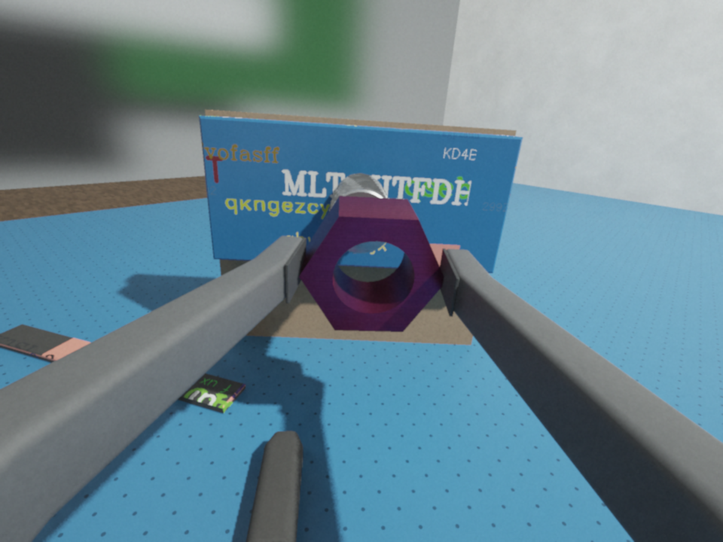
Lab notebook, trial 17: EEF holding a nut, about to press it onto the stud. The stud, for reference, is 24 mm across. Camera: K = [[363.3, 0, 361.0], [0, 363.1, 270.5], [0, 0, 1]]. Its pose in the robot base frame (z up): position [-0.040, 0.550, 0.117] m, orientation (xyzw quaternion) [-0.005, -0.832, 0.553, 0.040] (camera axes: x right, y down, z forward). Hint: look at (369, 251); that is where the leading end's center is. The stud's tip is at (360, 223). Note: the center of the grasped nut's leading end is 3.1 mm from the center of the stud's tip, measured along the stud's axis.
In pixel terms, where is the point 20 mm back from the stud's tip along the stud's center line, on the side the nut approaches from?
(362, 241)
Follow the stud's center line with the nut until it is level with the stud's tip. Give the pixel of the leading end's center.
(368, 248)
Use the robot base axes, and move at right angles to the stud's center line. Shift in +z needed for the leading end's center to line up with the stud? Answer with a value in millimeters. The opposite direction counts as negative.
8.9
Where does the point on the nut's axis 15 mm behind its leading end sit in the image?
(372, 270)
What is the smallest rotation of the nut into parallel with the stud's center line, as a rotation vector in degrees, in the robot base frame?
[5, 0, -2]
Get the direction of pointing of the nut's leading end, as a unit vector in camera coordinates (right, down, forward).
[-0.05, -0.46, 0.89]
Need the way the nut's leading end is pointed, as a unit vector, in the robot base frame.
[0.00, -1.00, 0.08]
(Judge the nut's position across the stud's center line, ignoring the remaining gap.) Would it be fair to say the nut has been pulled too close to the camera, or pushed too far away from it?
pushed
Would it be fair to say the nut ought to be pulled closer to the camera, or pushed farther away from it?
pulled
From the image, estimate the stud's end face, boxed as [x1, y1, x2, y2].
[329, 192, 392, 252]
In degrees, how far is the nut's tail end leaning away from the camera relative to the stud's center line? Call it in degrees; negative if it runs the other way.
5
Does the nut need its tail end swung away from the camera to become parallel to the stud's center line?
No
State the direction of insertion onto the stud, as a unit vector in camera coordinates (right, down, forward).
[-0.02, -0.39, 0.92]
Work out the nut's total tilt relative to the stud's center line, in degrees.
5
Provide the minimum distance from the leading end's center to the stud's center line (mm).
9.5
